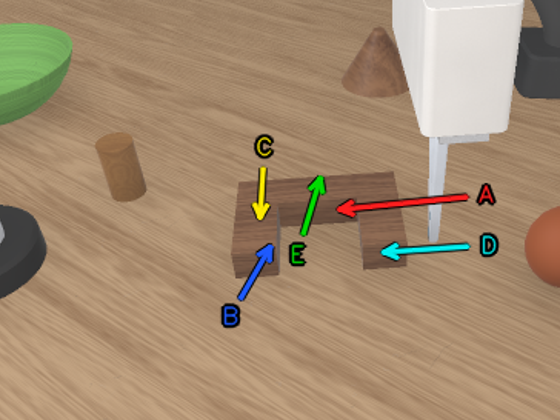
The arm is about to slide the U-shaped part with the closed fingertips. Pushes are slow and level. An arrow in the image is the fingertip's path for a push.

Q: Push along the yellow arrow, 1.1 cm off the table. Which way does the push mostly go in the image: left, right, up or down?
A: down

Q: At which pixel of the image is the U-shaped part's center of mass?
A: (318, 216)

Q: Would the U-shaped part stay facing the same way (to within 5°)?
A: No
